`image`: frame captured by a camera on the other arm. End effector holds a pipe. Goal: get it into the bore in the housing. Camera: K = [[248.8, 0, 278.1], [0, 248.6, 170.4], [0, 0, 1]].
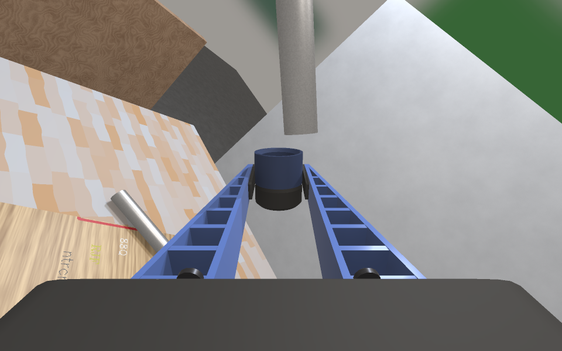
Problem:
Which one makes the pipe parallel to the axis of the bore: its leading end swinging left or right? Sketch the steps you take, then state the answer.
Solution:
Leading end at (300, 133)
50 mm back along its center line: (295, 34)
If it were straight, that would be at (303, 32)
The difference has a component of 7.3 px left
At about 2.0 px/mm, that's 7.3 / 2.0 = 3.6 mm
Its tail end leans asin(3.6 / 50) = 4° that way, so its leading end points right
So: Left
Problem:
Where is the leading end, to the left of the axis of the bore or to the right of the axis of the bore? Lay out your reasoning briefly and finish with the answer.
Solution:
Leading end at (300, 133), bore at (278, 151)
Gap along the axis ≈ 9.0 mm
Pushed straight in, it lands at (300, 149)
Its miss has a component of 21.9 px right
Scale that way ≈ 1.84 px/mm
Offset = 21.9 / 1.84 = 11.9 mm
So: Right
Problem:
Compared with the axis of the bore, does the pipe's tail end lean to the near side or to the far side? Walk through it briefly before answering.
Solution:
If it were straight, the pipe would be seen about 83° from end-on
It's seen about 87° from end-on
Its tail end leans 87 - 83 = 4° to the far side, so its leading end points to the near side
So: Far side
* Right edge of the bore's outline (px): (296, 151)
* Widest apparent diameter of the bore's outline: 35 px
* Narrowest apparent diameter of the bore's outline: 7 px
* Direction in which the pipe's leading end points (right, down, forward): [0.07, 0.98, 0.20]
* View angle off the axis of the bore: 79°
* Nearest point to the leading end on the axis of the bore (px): (278, 134)
